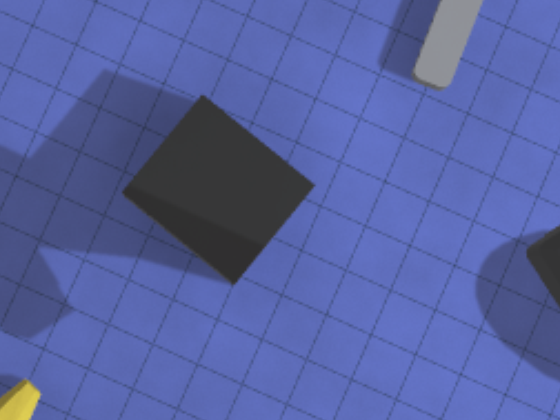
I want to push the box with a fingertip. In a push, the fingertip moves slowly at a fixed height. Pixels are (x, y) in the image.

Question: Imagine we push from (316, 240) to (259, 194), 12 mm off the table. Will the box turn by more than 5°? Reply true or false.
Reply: true
